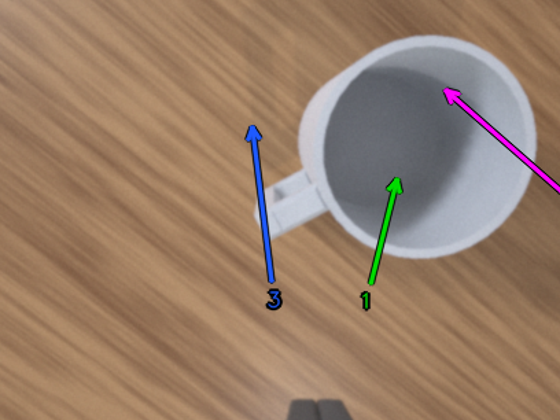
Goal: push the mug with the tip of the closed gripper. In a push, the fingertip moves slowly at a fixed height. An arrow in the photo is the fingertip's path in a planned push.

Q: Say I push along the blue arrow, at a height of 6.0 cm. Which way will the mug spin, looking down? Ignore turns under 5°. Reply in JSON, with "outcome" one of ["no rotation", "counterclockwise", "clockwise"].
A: {"outcome": "clockwise"}
